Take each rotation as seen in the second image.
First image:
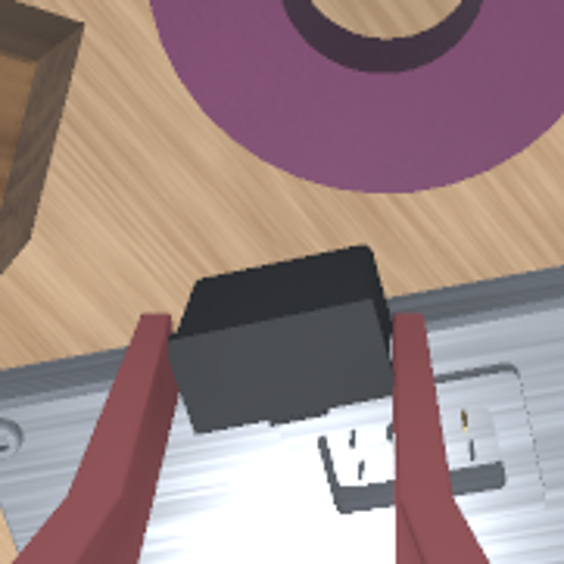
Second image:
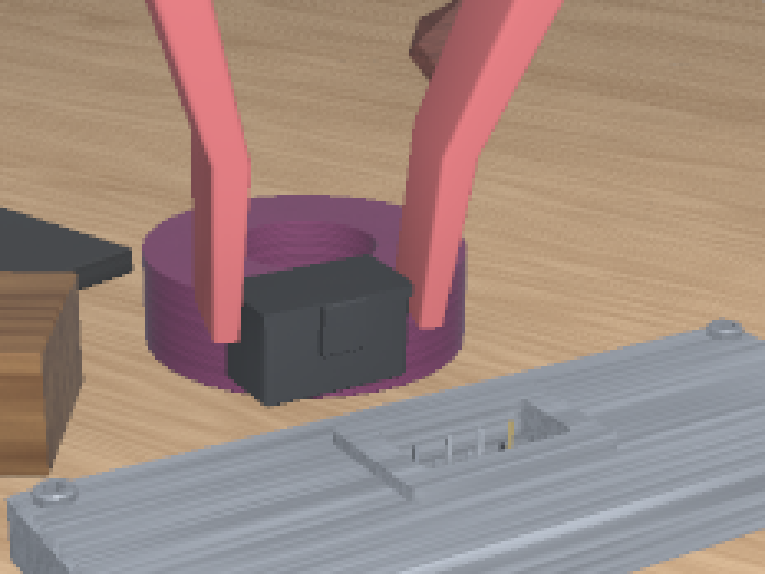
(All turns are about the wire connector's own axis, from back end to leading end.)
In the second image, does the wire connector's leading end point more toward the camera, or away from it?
away
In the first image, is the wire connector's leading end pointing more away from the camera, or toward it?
away
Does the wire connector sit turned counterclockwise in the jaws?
yes
